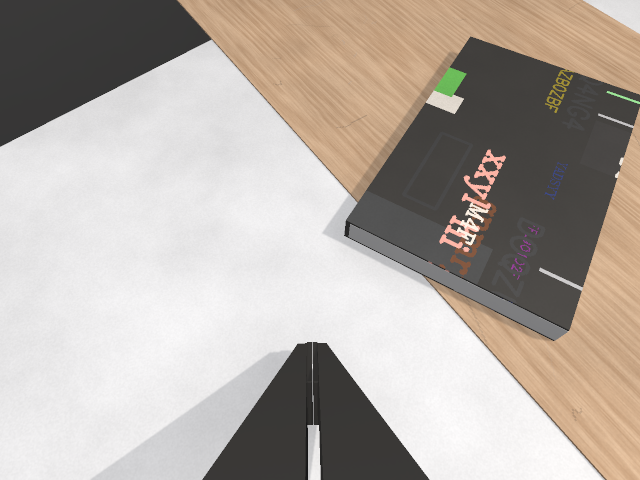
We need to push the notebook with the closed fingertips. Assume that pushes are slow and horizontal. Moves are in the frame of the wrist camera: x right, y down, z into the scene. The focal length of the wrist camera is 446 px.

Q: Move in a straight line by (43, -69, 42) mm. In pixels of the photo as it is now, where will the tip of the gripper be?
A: (411, 181)

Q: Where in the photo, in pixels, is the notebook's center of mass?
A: (504, 160)

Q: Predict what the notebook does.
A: It slides, and turns clockwise by about 15° (seen from above).
